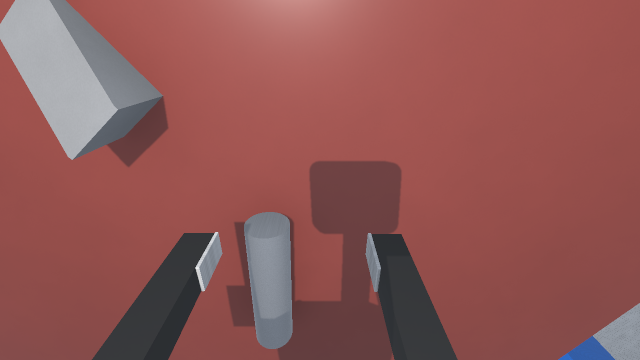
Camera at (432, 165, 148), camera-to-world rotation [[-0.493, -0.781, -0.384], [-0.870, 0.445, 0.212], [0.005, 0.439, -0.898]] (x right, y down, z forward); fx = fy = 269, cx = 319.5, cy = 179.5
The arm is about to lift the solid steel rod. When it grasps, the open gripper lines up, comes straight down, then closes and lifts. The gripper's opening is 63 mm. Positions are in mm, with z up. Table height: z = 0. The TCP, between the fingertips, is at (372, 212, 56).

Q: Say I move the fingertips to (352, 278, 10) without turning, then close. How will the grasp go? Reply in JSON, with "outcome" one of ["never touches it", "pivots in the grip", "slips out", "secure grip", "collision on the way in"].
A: {"outcome": "collision on the way in"}
